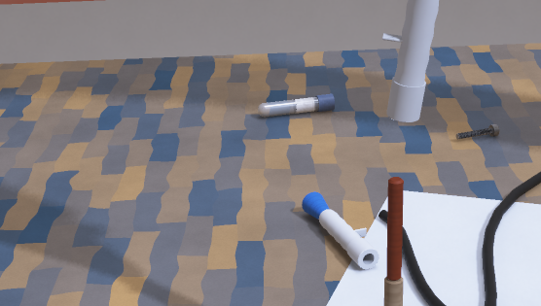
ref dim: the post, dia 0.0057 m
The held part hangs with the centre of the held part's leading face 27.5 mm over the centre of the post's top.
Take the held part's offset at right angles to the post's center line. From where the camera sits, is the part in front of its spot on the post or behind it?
in front

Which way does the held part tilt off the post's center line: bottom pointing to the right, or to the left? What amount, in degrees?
Left, 8°

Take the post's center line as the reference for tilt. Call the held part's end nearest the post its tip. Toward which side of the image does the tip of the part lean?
Left
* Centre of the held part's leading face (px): (402, 116)
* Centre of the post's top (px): (395, 178)
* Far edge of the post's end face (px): (395, 176)
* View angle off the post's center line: 66°
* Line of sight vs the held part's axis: 68°
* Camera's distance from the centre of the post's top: 39.1 cm
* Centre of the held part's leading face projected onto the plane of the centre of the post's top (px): (401, 187)
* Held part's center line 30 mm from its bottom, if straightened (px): (404, 33)
